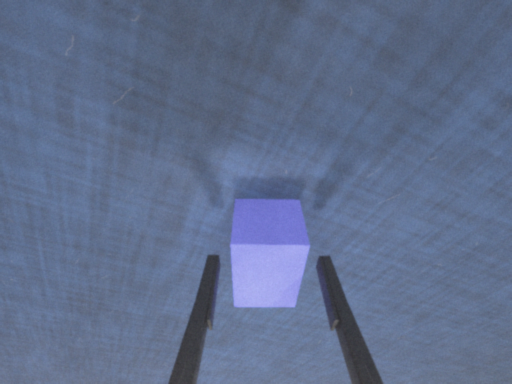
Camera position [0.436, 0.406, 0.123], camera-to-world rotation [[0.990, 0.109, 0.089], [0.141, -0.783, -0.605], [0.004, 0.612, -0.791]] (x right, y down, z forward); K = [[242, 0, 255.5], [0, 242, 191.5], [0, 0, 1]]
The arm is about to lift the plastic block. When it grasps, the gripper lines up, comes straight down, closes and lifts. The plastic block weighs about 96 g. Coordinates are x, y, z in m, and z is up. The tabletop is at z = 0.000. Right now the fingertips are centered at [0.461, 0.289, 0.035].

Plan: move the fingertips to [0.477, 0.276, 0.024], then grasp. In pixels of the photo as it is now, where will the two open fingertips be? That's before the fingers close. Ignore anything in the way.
[244, 259] and [330, 260]

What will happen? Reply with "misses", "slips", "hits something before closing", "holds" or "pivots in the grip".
hits something before closing

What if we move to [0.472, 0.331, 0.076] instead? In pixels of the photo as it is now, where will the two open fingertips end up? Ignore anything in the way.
[244, 287] and [405, 288]

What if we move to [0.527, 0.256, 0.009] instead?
[306, 266] and [379, 266]

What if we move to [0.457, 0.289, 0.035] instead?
[213, 259] and [310, 260]

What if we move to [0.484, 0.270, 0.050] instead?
[253, 305] and [349, 305]

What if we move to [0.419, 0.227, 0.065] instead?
[141, 356] and [232, 356]
